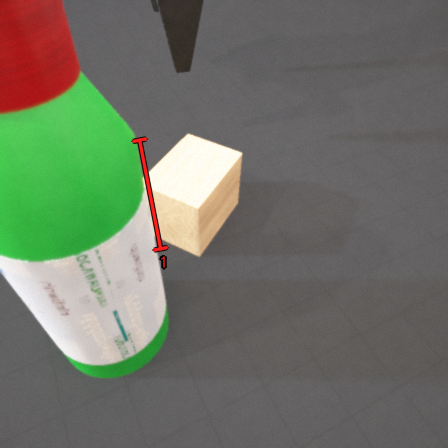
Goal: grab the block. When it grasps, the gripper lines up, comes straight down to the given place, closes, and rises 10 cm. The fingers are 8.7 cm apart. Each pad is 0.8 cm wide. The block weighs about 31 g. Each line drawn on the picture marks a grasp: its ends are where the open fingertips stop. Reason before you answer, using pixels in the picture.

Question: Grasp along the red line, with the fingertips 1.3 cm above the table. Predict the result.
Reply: Open fingertips: (139, 140) and (160, 248)
Way in: a finger hits the bottle at (100, 109).
Answer: A finger hits the bottle on the way in.
